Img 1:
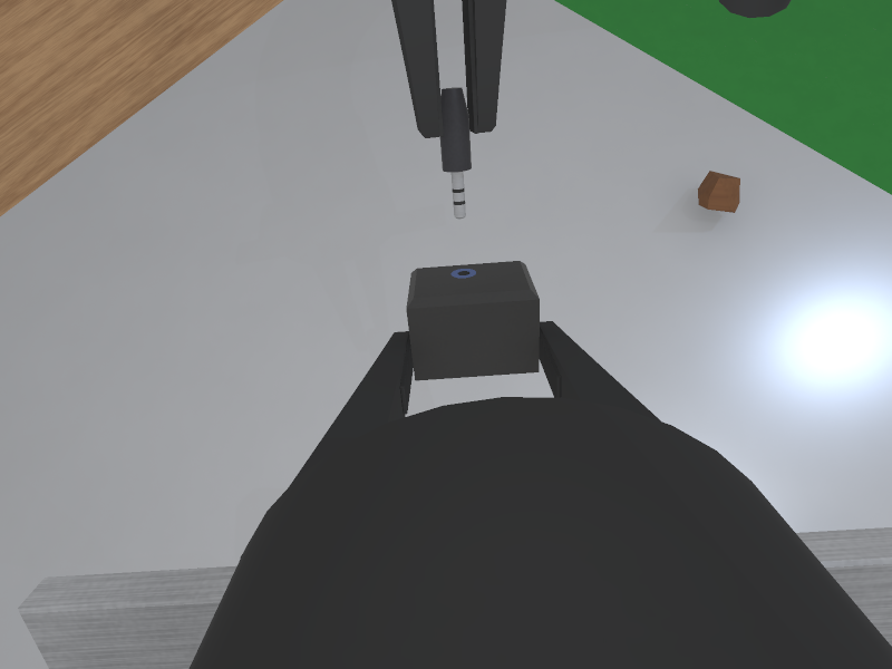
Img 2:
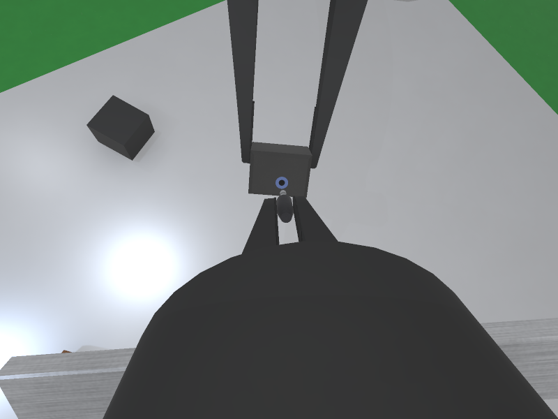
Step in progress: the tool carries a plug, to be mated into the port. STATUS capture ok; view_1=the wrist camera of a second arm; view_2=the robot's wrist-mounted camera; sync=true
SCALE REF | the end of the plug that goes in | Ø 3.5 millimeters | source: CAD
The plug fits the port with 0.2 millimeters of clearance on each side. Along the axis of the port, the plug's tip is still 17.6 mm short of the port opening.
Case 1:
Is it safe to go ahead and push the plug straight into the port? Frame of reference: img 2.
Yes. It's lined up and straight, so slide it straight in.
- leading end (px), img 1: (460, 217)
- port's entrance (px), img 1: (463, 273)
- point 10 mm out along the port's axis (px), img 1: (461, 242)
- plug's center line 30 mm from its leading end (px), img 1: (453, 108)
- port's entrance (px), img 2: (281, 182)
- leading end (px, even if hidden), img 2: (283, 192)
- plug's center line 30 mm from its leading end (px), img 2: (285, 213)
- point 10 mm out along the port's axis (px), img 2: (282, 188)
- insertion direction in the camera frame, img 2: [-0.03, -0.40, 0.92]
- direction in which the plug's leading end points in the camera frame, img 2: [-0.03, -0.40, 0.92]
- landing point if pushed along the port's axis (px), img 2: (281, 182)
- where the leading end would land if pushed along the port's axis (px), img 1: (463, 273)
